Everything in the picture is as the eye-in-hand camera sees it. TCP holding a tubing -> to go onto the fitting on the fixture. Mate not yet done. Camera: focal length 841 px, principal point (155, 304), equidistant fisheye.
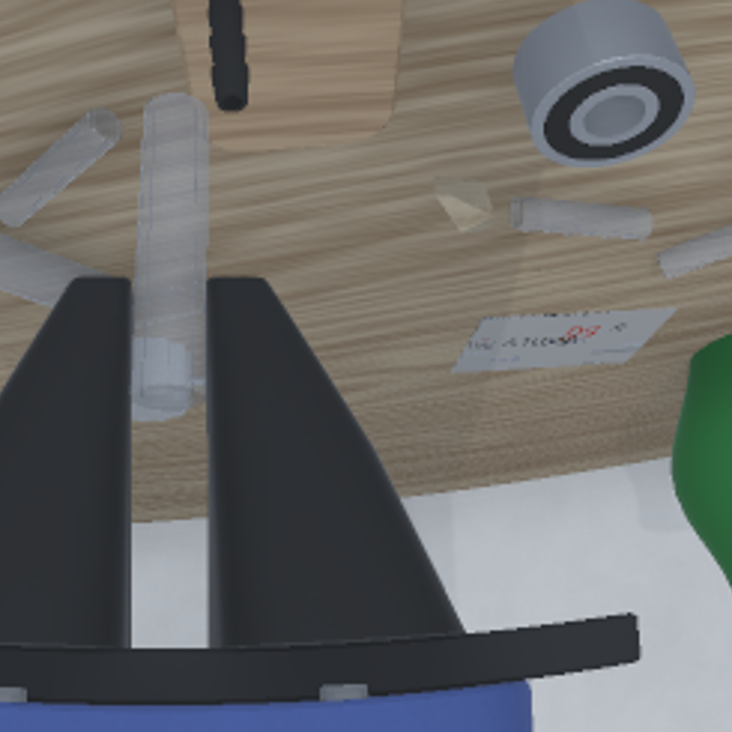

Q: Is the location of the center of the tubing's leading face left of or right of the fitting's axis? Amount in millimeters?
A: left, 8.8 mm
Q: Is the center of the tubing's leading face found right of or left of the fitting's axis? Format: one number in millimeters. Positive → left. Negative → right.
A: 8.8
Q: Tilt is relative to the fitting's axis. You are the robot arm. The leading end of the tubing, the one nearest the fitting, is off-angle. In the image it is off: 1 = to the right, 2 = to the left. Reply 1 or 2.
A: 1
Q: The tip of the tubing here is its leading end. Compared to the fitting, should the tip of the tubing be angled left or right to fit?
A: Left.
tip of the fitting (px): (232, 102)
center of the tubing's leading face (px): (175, 111)
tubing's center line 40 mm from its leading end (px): (168, 349)
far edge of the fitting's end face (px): (232, 112)
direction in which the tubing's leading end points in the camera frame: [0.04, -0.89, 0.45]
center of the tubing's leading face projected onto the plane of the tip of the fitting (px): (175, 106)
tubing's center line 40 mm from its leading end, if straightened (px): (179, 349)
